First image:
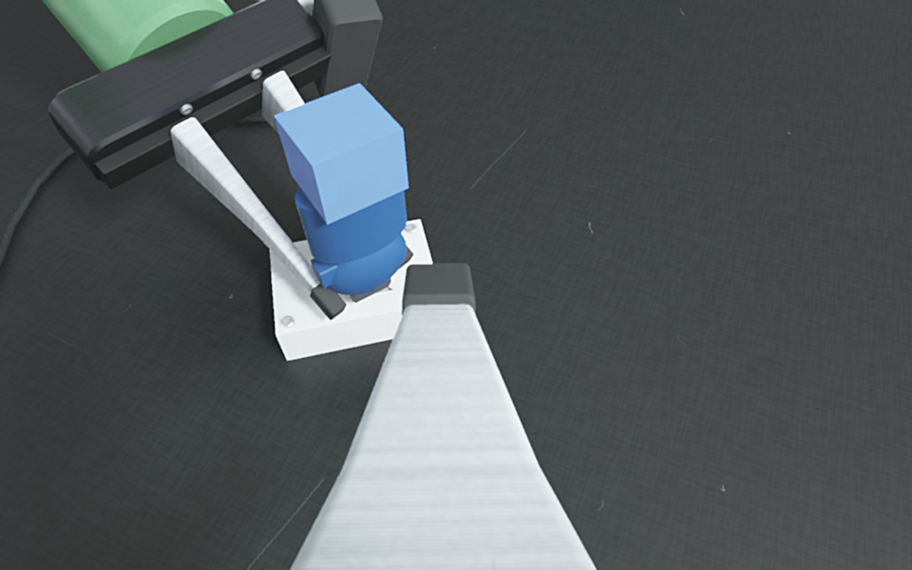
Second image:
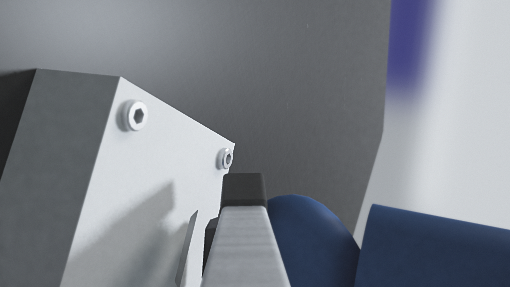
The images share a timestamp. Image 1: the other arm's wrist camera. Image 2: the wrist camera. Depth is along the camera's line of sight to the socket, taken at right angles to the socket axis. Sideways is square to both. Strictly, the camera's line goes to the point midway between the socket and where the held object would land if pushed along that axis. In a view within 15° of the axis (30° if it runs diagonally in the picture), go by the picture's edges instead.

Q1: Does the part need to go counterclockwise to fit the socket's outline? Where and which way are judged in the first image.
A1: No
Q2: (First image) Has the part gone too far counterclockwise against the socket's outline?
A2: Yes
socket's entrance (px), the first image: (370,291)
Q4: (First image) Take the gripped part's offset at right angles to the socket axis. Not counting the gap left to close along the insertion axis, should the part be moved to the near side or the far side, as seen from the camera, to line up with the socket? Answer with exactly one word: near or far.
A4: far
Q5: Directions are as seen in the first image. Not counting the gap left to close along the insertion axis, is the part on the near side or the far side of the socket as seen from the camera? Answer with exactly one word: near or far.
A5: near
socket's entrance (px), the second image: (185,248)
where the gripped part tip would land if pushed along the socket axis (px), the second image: (193,248)
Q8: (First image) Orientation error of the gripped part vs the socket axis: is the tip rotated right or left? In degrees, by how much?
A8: 0°
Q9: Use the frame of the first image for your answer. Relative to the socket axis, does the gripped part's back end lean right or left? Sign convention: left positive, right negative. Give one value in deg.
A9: 0
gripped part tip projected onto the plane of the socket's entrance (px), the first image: (372,298)
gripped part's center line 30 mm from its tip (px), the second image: (319,283)
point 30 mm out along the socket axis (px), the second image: (299,280)
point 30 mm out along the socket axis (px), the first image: (362,248)
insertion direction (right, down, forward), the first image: [0.01, 0.61, 0.79]
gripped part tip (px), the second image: (205,252)
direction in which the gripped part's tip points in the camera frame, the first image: [0.01, 0.61, 0.79]
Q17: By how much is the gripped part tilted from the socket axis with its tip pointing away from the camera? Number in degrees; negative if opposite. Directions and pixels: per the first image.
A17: 0
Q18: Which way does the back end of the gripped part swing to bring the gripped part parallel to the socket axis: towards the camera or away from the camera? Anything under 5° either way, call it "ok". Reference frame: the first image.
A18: ok
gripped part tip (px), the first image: (371,293)
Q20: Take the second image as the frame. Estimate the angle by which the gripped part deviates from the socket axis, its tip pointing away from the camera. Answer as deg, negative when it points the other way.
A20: 0
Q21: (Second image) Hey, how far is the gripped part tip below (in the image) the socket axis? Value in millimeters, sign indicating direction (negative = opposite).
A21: -0.5
